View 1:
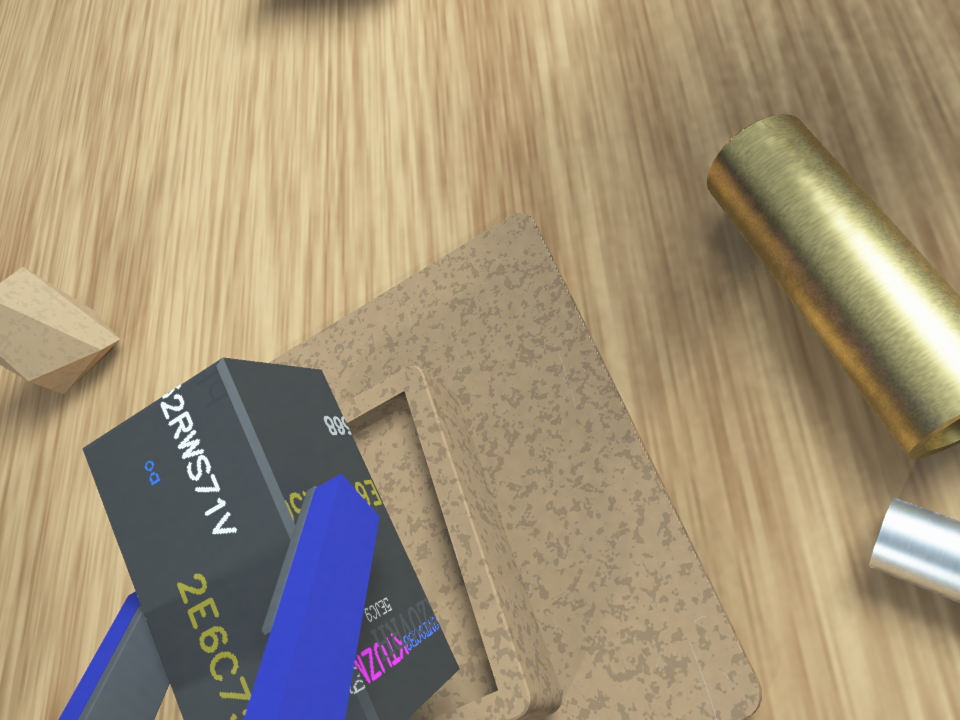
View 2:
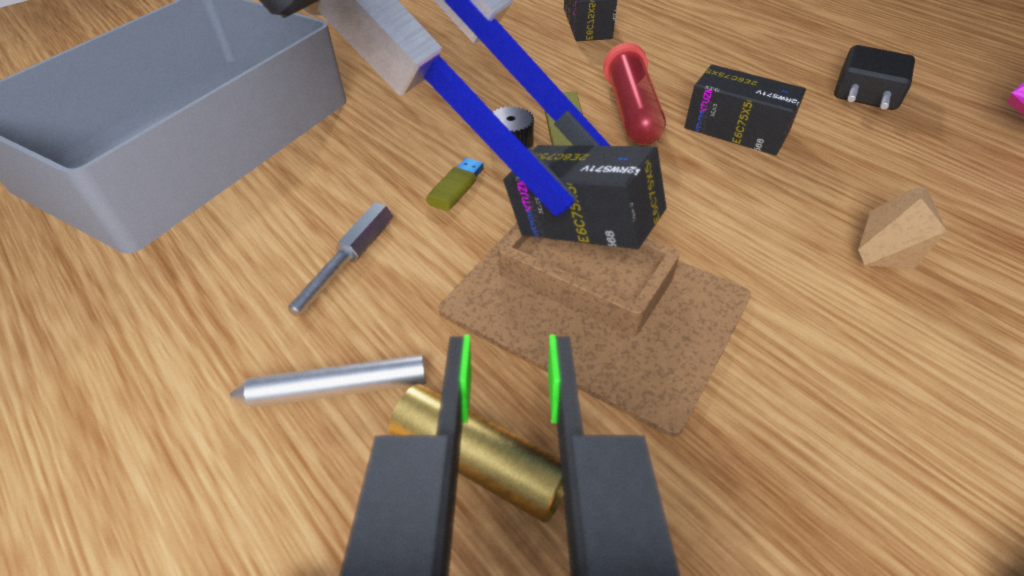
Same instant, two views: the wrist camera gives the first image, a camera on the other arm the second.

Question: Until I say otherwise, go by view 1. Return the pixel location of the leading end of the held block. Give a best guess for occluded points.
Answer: (325,547)

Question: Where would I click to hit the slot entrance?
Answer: (374,560)

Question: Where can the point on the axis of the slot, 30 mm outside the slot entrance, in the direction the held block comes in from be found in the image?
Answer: (275,537)

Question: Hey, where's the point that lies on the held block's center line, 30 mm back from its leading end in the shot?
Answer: (219,581)

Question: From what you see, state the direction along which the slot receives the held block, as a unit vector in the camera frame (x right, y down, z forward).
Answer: [0.43, 0.35, 0.83]

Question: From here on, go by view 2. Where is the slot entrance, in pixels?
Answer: (588,250)

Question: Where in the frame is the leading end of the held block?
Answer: (592,223)

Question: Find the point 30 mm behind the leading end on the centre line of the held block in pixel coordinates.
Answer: (577,163)

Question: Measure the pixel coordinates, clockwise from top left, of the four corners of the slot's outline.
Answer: (548,206), (666,253), (634,301), (511,247)

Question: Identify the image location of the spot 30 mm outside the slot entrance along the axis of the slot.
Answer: (594,199)

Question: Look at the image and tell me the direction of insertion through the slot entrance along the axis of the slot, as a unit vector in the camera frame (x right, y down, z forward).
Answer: [0.02, 0.66, 0.75]

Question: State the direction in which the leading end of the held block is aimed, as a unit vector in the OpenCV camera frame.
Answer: [0.28, 0.75, 0.59]

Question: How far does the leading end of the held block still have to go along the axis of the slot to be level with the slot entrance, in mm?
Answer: 16 mm

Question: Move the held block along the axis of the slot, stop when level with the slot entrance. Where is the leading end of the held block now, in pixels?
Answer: (588,250)

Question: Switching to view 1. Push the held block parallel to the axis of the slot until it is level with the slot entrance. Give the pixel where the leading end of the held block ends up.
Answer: (374,558)

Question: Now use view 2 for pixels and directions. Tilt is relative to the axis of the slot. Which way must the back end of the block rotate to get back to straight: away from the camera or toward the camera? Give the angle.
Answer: Toward the camera, 8°

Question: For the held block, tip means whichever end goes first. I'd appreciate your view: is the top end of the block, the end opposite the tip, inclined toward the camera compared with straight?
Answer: No

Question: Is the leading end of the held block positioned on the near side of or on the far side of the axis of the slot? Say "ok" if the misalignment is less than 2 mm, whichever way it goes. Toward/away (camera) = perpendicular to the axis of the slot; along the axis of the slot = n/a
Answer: ok

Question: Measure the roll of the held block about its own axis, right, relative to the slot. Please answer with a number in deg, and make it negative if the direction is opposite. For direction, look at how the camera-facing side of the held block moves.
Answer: 1

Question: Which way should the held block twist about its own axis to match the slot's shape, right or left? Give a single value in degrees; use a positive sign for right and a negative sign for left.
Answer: -1

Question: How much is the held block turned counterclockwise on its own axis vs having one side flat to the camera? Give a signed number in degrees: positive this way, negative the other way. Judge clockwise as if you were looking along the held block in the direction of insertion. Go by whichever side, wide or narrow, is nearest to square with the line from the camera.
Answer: -35

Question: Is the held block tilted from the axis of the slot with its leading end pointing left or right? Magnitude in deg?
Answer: right, 17°

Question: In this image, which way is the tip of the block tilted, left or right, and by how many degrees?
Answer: Right, 17 degrees

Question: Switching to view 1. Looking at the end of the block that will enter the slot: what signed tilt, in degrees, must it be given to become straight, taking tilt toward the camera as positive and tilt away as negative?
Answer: 11°

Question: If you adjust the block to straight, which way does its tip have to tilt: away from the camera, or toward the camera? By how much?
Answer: Toward the camera, 11 degrees
